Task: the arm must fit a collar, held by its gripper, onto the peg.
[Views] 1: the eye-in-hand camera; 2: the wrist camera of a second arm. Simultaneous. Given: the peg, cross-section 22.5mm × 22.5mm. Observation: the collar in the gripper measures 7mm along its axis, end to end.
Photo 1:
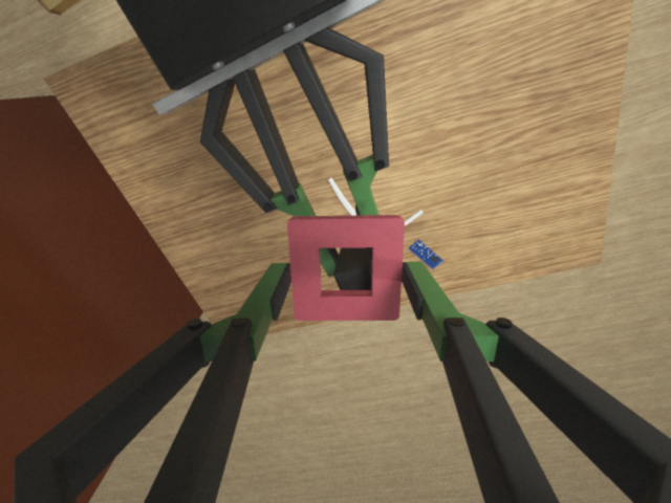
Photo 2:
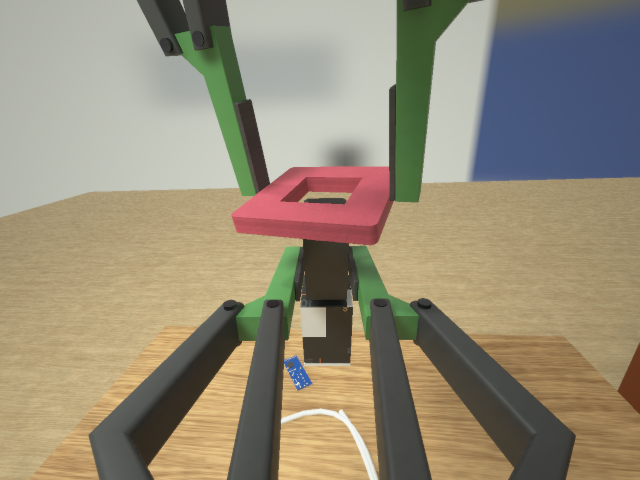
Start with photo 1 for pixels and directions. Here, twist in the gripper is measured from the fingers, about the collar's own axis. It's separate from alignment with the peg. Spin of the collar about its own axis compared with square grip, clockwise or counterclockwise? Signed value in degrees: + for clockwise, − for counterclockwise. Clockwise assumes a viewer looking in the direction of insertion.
0

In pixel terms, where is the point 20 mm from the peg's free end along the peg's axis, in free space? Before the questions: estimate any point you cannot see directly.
[356, 307]

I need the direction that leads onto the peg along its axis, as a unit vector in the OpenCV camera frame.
[0.12, -0.40, 0.91]

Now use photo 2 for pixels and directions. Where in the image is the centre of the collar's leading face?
[325, 204]

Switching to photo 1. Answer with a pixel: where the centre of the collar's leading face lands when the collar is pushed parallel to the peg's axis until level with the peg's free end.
[347, 260]

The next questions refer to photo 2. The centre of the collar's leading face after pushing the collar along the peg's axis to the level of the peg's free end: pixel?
[325, 221]

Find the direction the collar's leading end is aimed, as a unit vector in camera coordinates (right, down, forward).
[0.12, 0.85, 0.52]

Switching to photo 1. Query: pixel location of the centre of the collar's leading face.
[346, 267]

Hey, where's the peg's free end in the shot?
[358, 287]

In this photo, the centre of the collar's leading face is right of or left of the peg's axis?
Left

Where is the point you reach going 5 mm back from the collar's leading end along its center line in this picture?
[346, 271]

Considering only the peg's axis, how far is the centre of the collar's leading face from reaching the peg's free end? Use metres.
0.0080 m

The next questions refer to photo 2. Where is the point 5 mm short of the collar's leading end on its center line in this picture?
[323, 194]

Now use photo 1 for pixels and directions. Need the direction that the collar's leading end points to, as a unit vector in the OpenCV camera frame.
[0.03, -0.35, 0.94]

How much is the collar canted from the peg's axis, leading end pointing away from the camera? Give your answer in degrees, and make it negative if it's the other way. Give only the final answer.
4

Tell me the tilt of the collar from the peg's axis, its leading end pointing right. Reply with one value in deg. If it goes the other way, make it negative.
-5

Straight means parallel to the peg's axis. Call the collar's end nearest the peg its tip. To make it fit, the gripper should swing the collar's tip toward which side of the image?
Right

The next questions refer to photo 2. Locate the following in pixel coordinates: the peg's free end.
[325, 205]

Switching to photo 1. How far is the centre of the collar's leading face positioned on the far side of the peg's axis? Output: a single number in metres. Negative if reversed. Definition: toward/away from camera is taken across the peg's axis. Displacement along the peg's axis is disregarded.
-0.0160

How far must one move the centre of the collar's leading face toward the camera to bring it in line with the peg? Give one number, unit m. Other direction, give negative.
-0.0160

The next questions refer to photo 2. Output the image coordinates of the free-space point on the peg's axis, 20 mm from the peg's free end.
[324, 165]

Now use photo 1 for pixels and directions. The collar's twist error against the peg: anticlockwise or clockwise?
The twist error is clockwise.
